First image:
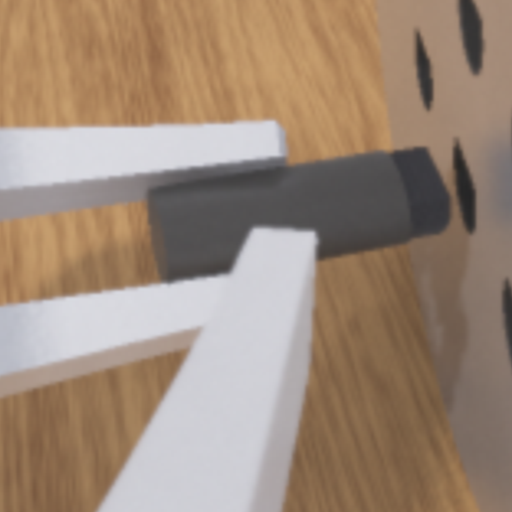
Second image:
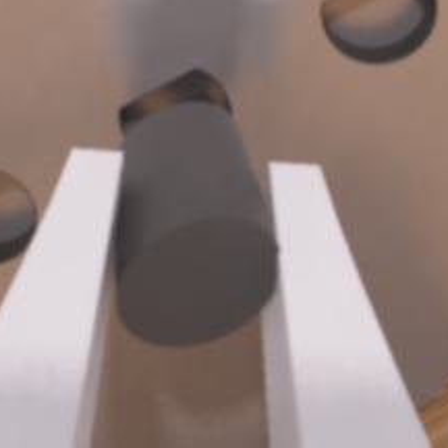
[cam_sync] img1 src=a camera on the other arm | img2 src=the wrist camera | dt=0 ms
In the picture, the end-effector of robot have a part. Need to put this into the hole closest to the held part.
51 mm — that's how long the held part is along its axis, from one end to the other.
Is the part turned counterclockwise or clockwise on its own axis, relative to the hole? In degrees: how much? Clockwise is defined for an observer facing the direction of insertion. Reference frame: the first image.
7° clockwise

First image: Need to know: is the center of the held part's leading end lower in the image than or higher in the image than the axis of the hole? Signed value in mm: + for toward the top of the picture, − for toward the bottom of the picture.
-0.1

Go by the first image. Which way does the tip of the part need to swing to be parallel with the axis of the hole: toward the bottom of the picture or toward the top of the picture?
down

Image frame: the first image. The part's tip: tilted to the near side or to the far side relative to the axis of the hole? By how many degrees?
9° to the far side
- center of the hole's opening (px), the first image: (464, 184)
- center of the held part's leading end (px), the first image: (435, 188)
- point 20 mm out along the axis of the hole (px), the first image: (357, 198)
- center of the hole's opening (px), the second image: (175, 116)
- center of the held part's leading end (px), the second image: (174, 132)
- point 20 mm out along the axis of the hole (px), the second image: (171, 178)
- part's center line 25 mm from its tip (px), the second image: (185, 193)
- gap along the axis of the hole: 5.4 mm
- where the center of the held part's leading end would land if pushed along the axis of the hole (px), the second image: (176, 116)
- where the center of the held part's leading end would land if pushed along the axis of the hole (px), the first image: (464, 184)

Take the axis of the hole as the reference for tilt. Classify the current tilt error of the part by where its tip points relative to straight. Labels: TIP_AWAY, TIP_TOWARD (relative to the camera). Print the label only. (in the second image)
TIP_AWAY

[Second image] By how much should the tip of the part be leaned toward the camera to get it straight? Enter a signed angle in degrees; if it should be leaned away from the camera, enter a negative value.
8°
